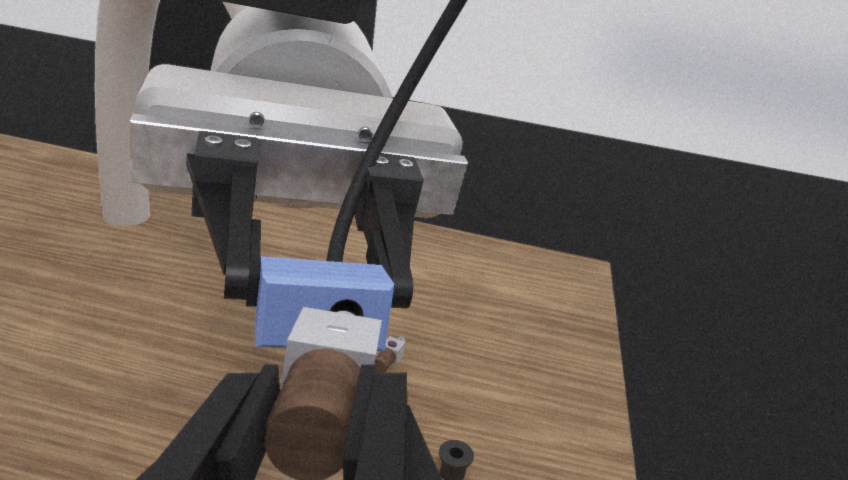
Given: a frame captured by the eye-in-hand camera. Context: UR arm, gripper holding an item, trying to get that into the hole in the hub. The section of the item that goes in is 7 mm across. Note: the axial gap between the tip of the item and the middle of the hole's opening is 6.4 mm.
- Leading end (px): (343, 325)
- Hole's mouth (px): (345, 316)
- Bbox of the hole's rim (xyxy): [329, 300, 362, 331]
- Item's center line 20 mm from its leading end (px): (330, 369)
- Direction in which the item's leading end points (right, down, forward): [0.00, -0.27, 0.96]
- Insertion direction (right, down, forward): [-0.26, -0.25, 0.93]
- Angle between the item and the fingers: 0.0°
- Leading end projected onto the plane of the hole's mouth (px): (339, 314)
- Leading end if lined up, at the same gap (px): (350, 326)

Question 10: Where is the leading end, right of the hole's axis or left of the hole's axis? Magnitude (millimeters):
1.2 mm left

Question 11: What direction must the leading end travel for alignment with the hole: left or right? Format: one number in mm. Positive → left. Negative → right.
-1.2

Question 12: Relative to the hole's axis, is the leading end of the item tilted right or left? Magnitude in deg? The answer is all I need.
14.3° right

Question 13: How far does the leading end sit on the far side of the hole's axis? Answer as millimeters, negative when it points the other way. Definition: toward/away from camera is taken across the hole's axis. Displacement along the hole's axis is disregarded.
-0.8
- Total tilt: 14.9°
